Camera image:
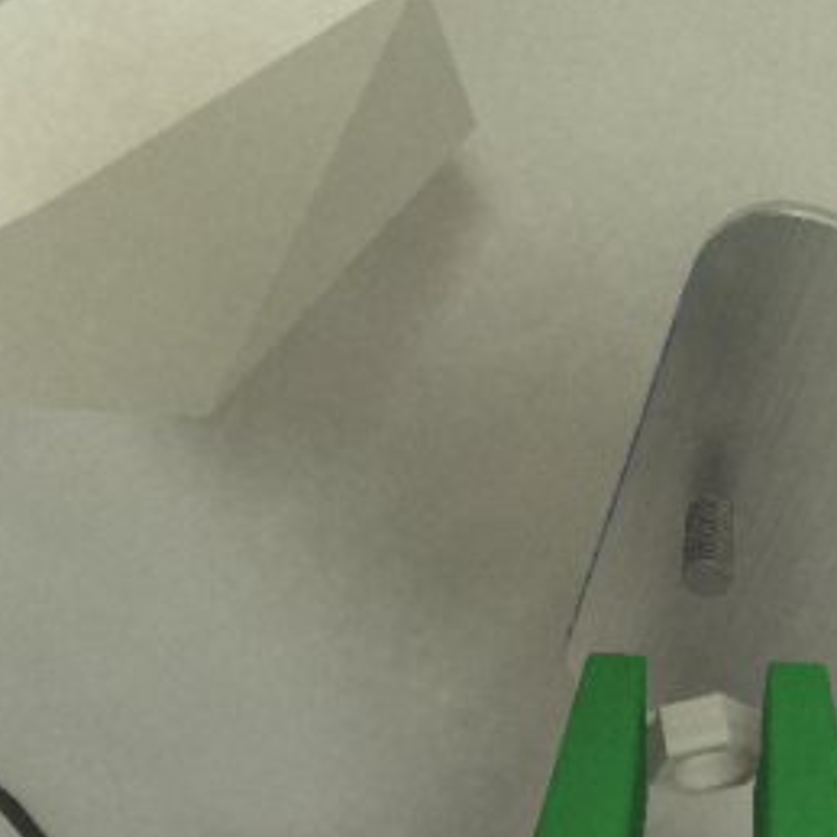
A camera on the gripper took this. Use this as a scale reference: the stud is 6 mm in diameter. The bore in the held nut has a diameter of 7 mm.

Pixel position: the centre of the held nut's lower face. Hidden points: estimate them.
(699, 721)
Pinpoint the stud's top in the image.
(706, 580)
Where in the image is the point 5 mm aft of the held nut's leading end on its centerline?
(709, 770)
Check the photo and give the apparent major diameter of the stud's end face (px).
50 px
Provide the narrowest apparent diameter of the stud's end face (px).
36 px
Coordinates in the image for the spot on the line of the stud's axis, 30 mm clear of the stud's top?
(695, 794)
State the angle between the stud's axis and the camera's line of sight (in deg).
44°
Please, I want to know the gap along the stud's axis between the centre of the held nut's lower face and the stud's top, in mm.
28.0 mm
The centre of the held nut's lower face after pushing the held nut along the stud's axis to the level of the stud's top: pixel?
(710, 520)
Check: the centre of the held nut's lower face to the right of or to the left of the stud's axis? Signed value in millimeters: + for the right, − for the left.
0.1
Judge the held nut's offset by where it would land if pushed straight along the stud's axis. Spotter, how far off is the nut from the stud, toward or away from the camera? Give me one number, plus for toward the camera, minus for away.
+8.9 mm
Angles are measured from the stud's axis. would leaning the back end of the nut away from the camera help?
no
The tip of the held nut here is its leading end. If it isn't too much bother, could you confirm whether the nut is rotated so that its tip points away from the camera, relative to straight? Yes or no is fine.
No
